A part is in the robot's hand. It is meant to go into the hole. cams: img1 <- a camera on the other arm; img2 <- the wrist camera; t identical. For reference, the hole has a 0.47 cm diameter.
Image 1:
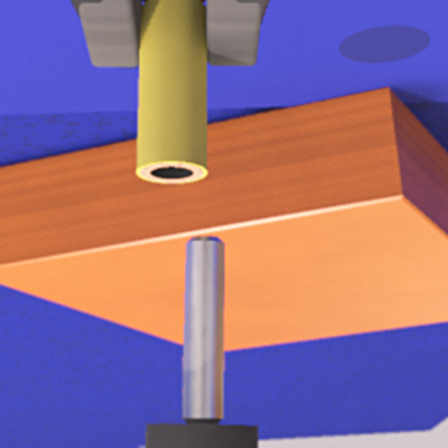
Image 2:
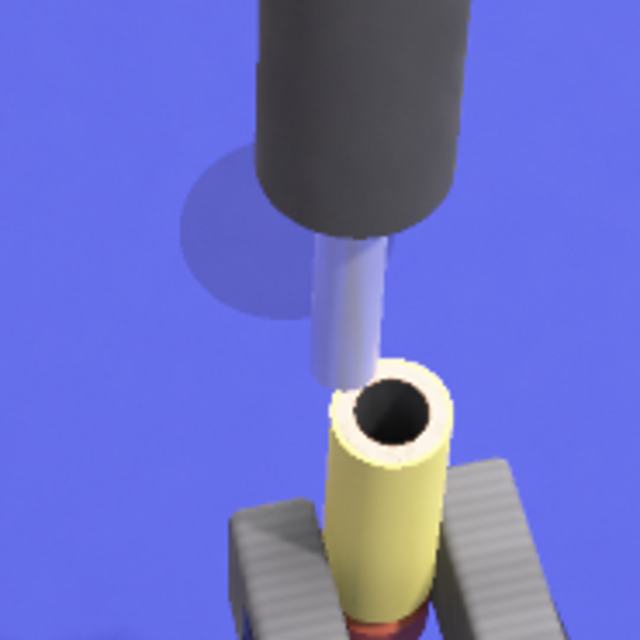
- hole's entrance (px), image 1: [171, 172]
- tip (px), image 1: [205, 237]
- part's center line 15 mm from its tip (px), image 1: [202, 392]
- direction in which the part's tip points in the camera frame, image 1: [0.02, -0.94, 0.35]
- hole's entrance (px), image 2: [392, 412]
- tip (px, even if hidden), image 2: [343, 370]
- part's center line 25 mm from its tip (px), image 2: [360, 70]
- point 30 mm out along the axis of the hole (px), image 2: [421, 105]
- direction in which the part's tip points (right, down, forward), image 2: [-0.06, 0.77, 0.63]
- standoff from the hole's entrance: 0.007 m
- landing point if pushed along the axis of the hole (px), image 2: [338, 436]
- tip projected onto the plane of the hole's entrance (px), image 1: [205, 170]

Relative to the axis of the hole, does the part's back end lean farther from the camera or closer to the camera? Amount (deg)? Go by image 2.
farther, 5.3°

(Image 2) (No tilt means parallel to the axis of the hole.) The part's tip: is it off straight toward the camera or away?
Toward, by 5.3°.

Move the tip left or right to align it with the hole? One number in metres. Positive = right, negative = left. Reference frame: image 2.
0.003

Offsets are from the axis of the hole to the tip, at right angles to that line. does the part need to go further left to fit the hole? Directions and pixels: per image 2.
no

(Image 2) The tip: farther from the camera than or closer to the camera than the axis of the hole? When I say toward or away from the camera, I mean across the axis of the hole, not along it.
closer

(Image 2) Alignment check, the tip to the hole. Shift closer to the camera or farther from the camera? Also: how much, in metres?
farther, 0.002 m

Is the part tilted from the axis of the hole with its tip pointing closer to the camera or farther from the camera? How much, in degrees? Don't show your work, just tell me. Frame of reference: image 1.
closer, 5.2°

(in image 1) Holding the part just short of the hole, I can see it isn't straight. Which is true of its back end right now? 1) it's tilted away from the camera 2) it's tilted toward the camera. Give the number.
1
